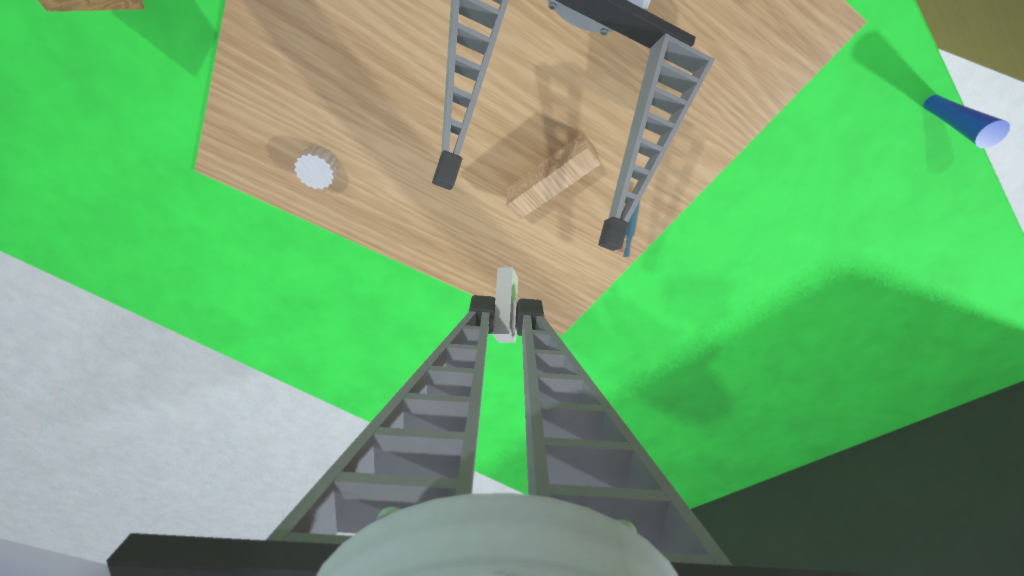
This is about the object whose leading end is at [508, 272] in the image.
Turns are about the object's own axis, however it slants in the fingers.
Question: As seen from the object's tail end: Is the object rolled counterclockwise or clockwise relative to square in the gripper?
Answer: Counterclockwise
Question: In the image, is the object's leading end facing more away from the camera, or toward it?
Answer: Away
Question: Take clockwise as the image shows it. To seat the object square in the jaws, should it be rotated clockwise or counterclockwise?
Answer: Clockwise
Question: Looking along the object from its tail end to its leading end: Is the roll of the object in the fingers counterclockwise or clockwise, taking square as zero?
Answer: Counterclockwise
